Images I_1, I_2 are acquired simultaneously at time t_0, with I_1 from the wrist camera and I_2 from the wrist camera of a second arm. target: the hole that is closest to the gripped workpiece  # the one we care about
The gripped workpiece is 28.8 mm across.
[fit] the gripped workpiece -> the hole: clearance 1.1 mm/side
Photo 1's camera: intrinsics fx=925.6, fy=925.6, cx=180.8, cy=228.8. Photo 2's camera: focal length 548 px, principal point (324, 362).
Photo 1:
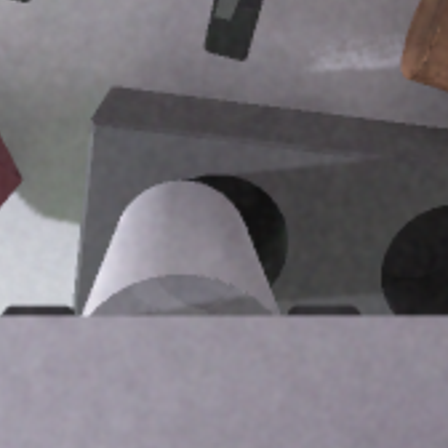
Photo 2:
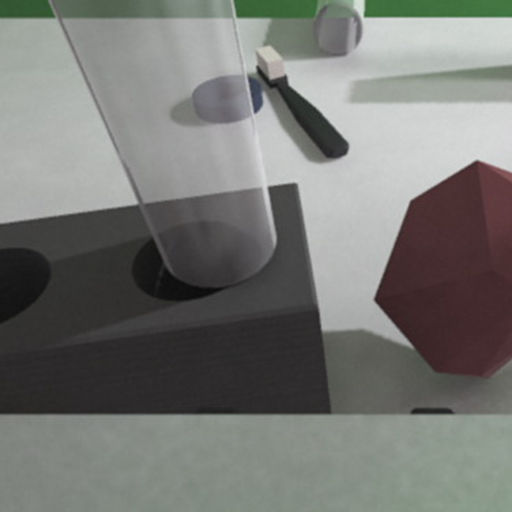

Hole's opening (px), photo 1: (216, 243)
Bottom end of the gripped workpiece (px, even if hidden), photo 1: (181, 246)
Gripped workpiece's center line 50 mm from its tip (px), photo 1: (181, 306)
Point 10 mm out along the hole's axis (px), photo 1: (217, 258)
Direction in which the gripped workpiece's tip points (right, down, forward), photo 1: [0.00, -0.17, 0.98]
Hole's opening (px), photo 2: (192, 258)
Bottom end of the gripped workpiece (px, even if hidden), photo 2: (220, 246)
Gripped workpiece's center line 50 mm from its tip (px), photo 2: (158, 44)
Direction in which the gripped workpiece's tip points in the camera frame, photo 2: [0.06, 0.54, 0.84]
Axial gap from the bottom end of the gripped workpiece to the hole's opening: 1.6 mm
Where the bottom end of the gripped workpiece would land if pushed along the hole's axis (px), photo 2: (221, 251)
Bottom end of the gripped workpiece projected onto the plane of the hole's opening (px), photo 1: (181, 244)
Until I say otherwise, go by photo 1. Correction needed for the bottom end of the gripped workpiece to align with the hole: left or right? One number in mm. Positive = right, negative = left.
7.6
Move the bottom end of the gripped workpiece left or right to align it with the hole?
Right
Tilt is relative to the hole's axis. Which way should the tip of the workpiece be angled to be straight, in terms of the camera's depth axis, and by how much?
Toward the camera, 6°
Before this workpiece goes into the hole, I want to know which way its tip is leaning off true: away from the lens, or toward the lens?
Away from the lens
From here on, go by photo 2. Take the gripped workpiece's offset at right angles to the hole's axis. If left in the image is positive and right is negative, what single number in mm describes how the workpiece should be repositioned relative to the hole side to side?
+7.6 mm
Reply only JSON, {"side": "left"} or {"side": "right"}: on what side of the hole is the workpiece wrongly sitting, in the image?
{"side": "right"}
